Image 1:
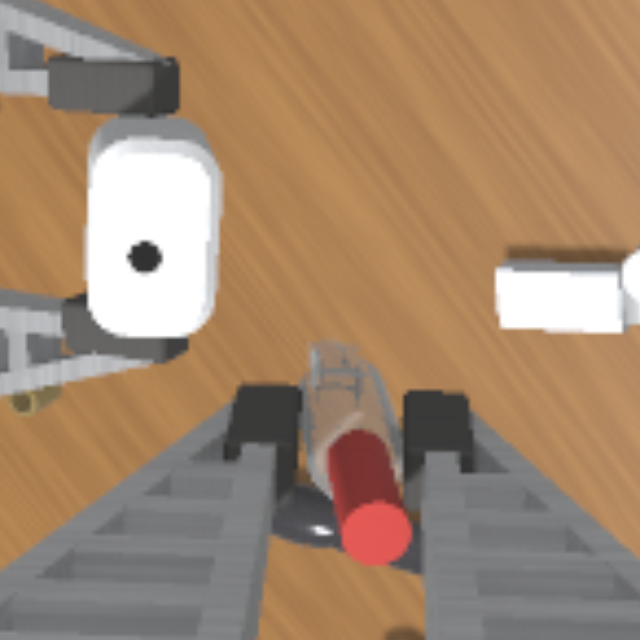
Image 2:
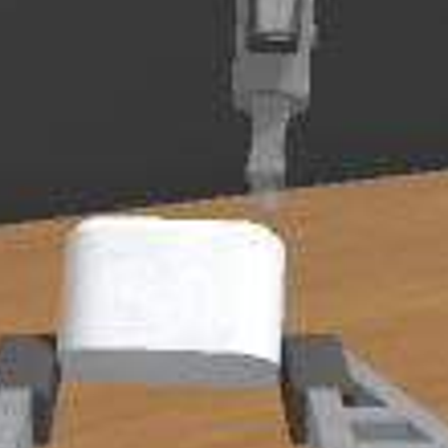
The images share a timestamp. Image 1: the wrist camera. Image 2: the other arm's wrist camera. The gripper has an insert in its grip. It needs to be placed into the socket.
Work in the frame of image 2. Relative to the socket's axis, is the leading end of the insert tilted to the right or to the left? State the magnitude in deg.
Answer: 0.0°
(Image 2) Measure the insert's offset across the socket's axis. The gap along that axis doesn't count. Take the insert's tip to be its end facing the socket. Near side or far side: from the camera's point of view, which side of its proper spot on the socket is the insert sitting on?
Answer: Far side
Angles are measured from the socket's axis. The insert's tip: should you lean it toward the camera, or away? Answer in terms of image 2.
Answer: toward
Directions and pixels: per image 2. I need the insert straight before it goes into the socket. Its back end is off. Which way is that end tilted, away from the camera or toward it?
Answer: Toward the camera.
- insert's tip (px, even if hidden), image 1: [329, 350]
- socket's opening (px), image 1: [145, 257]
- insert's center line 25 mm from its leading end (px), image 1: [349, 429]
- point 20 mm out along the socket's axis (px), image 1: [154, 308]
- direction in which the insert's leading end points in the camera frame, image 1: [-0.14, -0.33, 0.93]
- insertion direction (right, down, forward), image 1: [-0.21, -0.33, 0.92]
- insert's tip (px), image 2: [264, 211]
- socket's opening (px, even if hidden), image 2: [191, 234]
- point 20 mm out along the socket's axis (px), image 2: [201, 80]
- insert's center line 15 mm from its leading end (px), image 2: [270, 106]
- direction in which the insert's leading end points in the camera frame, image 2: [-0.05, 0.97, -0.24]
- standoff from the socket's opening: 11.4 mm
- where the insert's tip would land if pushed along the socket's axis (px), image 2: [261, 293]
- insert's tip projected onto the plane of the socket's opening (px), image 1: [315, 320]
